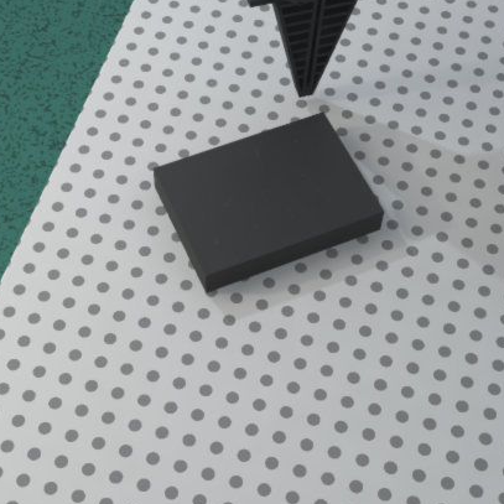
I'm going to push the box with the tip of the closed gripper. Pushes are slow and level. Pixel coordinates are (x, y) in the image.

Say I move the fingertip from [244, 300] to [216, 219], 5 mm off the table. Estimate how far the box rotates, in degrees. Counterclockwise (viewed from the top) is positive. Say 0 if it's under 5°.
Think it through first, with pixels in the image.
In the image, it goes mostly up.
The center of mass is at [266, 199]. Projected to the push's height, it's at [266, 204].
The push's line passes left of the center of mass.
Pushing up, left of the center of mass, turns it clockwise.
Answer: -30
